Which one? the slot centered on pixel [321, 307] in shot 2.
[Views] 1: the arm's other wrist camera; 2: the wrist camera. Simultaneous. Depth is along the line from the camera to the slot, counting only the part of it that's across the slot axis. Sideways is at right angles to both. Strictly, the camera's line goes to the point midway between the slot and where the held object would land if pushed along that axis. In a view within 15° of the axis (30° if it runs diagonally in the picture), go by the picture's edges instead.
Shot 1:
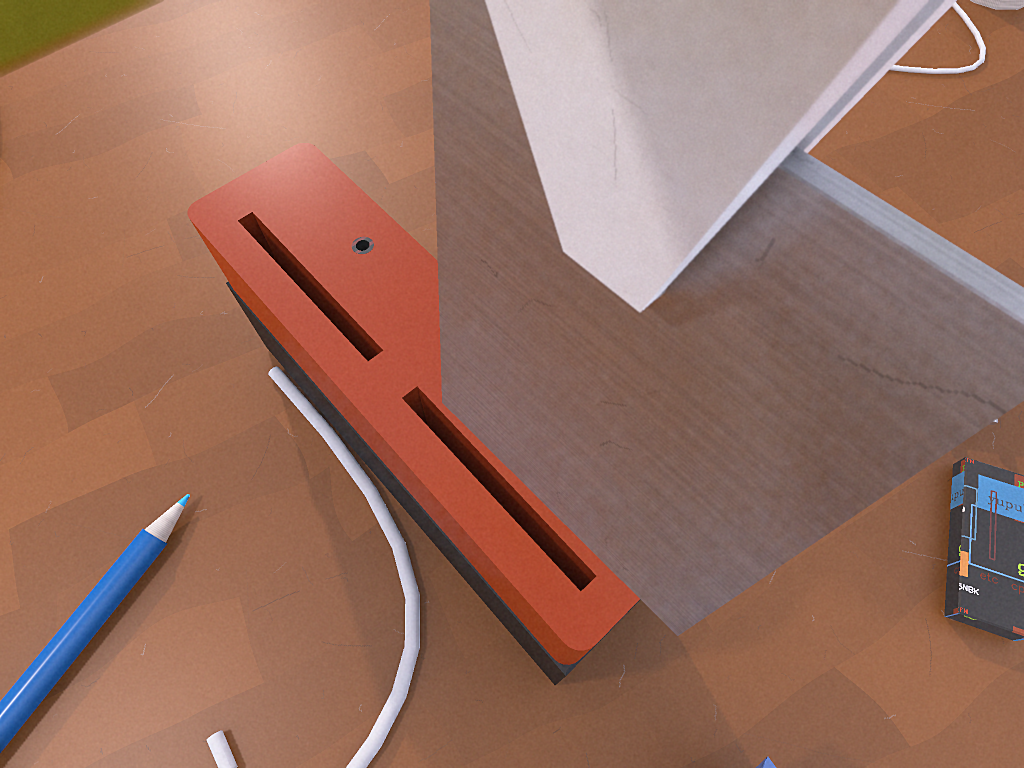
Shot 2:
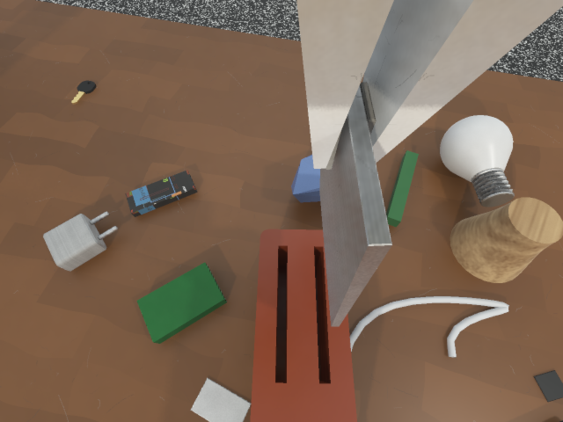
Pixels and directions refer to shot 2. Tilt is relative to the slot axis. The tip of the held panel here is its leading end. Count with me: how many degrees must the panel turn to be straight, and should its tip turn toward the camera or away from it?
3 degrees, toward the camera.

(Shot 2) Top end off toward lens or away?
toward

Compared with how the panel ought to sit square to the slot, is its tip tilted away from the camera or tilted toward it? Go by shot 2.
Away from the camera

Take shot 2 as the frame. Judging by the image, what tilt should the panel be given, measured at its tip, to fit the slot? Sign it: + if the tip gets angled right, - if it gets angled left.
-5°

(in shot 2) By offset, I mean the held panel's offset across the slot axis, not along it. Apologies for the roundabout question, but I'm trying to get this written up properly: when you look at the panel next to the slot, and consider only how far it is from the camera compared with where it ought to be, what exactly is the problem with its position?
It's too far from the camera

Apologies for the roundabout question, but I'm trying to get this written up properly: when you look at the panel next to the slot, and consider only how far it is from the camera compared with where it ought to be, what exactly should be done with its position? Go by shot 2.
Move it closer to the camera

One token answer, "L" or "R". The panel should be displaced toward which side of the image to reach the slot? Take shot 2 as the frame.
R
